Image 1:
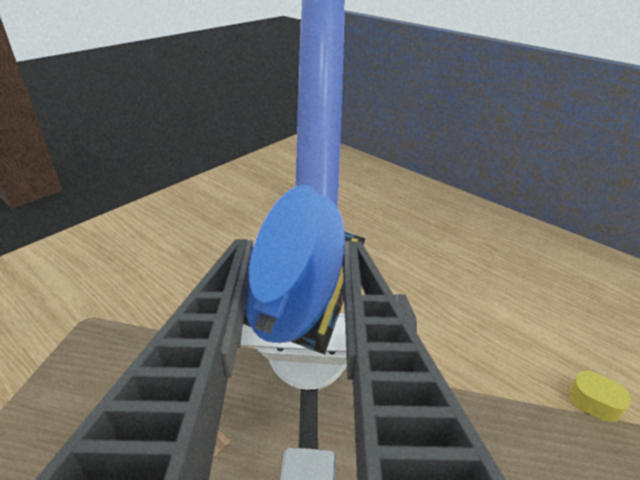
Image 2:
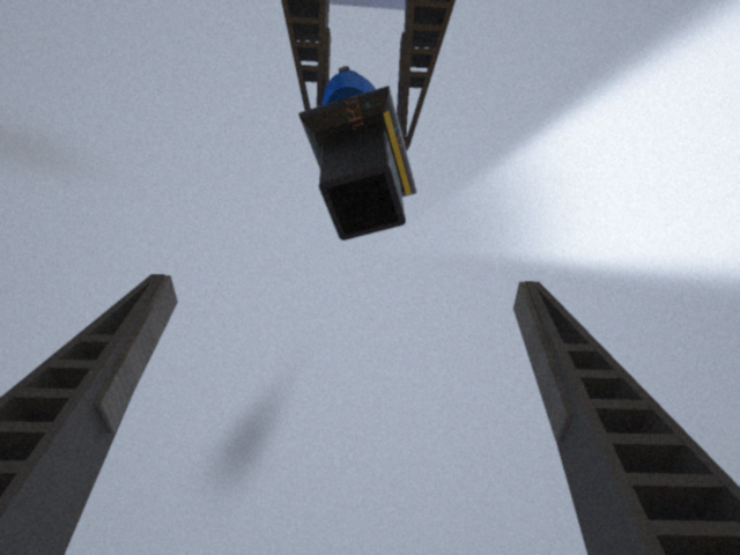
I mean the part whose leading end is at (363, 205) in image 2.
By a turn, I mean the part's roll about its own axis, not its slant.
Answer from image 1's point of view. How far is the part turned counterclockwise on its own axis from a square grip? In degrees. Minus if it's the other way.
-19
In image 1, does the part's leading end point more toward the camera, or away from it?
Away
